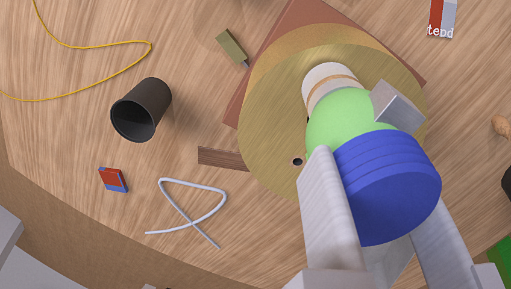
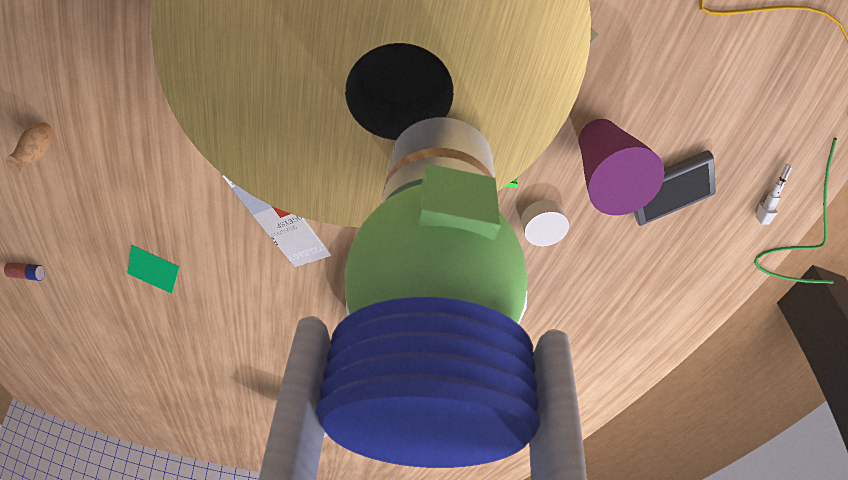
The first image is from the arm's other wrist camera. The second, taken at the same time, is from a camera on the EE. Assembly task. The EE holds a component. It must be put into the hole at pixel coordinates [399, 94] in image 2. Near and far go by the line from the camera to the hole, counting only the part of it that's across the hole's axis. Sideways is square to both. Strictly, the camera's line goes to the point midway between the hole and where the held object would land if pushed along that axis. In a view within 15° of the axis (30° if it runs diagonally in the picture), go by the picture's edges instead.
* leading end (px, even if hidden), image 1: (328, 87)
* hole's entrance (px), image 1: (332, 121)
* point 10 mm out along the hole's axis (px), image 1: (334, 130)
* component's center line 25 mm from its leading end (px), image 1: (340, 110)
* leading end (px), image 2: (442, 159)
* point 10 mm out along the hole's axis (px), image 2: (398, 109)
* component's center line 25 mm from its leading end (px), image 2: (439, 212)
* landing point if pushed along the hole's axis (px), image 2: (441, 154)
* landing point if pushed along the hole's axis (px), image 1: (327, 85)
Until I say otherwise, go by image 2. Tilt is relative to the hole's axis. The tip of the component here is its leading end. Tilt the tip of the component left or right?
Left
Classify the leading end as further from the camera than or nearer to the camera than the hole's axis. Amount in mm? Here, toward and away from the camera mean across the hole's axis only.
21.2 mm further
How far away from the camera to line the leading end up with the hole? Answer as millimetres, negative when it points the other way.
-21.2
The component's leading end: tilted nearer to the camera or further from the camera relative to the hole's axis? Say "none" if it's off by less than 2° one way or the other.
none
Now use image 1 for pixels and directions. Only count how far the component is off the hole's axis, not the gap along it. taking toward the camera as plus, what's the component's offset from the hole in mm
+23.9 mm
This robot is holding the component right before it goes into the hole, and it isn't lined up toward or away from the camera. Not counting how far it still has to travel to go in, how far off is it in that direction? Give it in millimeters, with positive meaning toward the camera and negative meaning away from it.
+23.9 mm
